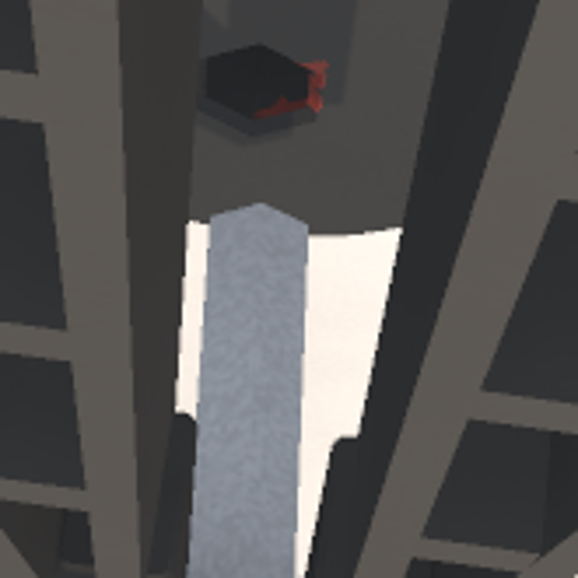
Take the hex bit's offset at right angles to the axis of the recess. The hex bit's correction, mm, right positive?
-1 mm
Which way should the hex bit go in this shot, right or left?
It should go left.
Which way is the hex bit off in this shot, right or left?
It's off to the right.
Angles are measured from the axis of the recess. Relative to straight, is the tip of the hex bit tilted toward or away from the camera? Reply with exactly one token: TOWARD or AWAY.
AWAY
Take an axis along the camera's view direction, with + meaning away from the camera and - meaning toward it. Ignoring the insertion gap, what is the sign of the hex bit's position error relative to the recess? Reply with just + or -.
+
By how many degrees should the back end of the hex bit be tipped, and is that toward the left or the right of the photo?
2°, toward the left.
